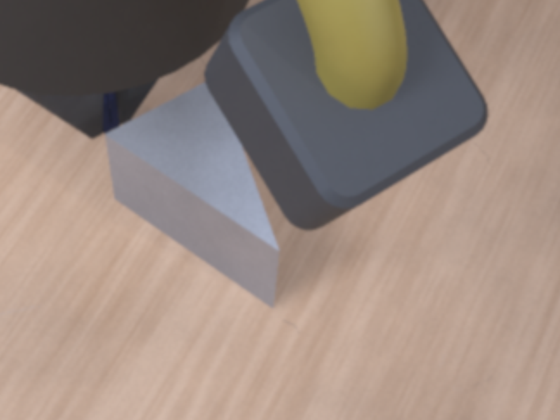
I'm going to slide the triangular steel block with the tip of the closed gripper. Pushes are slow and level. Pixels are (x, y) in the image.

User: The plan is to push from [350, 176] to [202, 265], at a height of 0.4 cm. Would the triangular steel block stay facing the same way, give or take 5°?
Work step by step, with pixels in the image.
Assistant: In the image, it goes mostly left.
The center of mass is at [199, 184]. Projected to the push's height, it's at [199, 205].
The push's line passes below the center of mass.
Pushing left, below the center of mass, turns it clockwise.
Answer: No.
